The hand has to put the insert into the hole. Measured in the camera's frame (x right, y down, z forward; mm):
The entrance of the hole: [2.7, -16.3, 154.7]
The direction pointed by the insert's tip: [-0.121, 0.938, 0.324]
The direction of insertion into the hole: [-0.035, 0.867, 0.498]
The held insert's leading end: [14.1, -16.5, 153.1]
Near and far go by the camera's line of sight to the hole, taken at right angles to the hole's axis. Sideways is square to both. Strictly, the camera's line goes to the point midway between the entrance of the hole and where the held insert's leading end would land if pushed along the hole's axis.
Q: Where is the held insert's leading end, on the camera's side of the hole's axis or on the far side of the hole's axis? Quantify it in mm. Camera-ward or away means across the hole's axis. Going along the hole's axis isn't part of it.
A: Camera's side, 0.4 mm

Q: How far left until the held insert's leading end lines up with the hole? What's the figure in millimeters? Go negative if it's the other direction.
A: 11.4

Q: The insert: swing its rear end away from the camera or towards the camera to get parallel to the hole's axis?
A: Towards

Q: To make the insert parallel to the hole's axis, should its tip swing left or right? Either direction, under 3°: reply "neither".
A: Right
